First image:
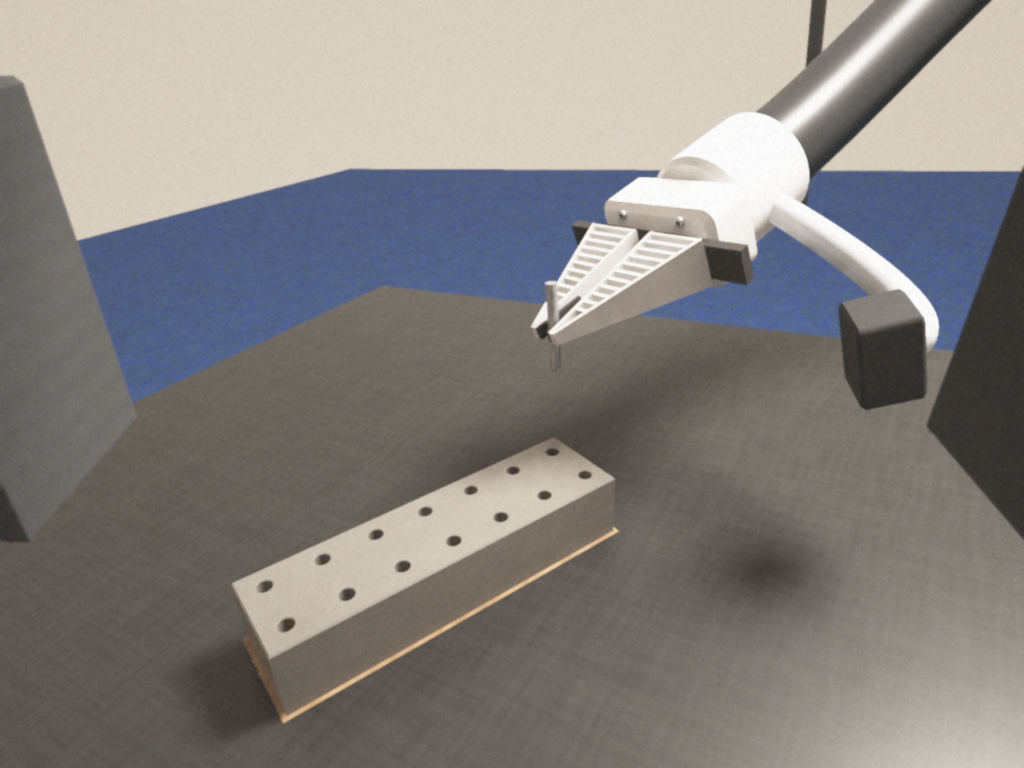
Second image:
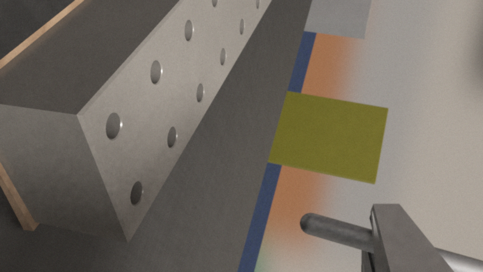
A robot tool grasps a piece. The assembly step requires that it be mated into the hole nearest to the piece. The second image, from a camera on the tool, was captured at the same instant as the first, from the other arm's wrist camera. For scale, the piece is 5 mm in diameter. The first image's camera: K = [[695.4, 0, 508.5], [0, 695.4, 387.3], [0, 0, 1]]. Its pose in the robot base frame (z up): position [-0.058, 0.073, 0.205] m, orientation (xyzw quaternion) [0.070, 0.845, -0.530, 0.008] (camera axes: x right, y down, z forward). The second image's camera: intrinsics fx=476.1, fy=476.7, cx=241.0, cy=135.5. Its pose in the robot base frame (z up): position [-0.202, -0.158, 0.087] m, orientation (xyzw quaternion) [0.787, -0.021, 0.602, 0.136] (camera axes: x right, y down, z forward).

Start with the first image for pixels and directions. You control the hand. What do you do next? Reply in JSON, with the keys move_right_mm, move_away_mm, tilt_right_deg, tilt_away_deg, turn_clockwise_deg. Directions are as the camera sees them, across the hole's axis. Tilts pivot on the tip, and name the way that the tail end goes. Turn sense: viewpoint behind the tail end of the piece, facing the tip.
{"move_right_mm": -2.1, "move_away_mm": 1.2, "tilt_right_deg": 2, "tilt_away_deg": -6, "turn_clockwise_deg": 0}
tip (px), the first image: (555, 370)
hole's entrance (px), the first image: (552, 451)
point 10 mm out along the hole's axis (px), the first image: (552, 434)
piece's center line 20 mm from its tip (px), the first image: (553, 327)
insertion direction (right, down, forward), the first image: [0.04, 0.87, 0.49]
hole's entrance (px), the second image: (137, 193)
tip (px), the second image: (300, 220)
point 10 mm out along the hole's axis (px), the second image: (171, 199)
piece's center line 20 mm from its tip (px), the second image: (387, 245)
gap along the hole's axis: 44.0 mm
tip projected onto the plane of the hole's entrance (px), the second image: (133, 189)
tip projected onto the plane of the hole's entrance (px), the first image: (556, 453)

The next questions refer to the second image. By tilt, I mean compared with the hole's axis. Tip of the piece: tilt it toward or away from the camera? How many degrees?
Away, 3°
